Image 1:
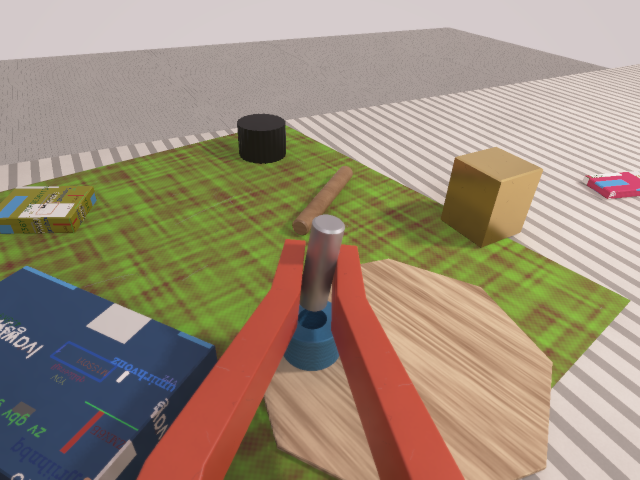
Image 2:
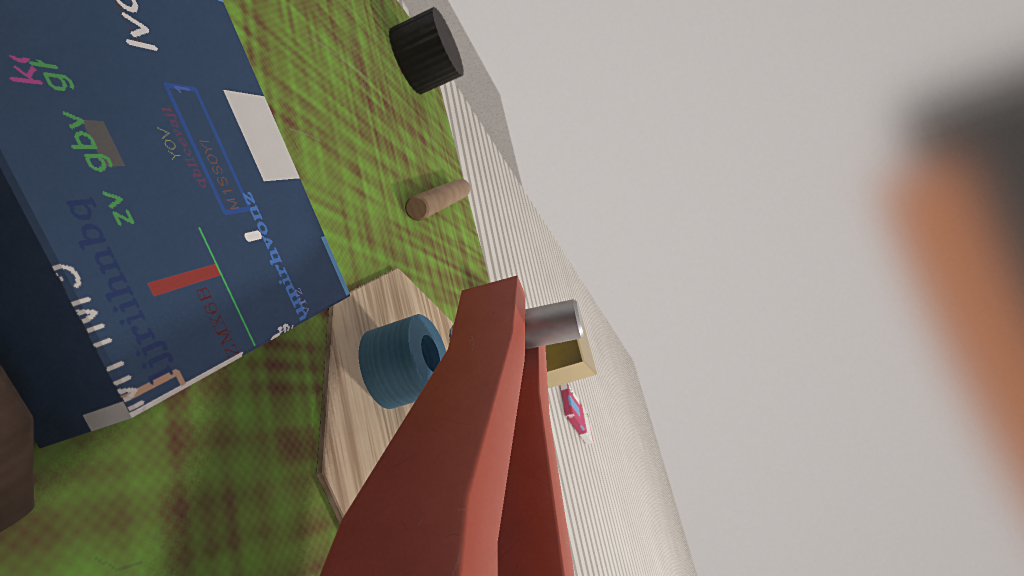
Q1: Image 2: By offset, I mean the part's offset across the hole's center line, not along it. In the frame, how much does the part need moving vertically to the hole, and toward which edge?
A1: 0.6 mm, toward the bottom edge

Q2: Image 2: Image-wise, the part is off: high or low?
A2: High

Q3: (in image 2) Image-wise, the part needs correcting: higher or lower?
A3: Lower

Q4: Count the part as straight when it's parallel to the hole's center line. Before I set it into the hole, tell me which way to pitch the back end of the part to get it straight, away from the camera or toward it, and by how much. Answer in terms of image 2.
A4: Toward the camera by 4.4°

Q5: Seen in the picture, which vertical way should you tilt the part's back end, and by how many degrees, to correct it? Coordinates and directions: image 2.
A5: Up, 5.7°

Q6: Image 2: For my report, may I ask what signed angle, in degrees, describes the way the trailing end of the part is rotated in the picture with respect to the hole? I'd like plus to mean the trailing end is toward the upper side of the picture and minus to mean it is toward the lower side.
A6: -5.7°
